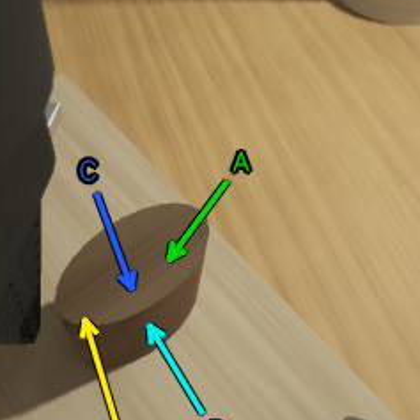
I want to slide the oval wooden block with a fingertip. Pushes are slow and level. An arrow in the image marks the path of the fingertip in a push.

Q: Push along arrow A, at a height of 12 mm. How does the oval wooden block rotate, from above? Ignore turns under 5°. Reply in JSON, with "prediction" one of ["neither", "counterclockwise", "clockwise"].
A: {"prediction": "neither"}
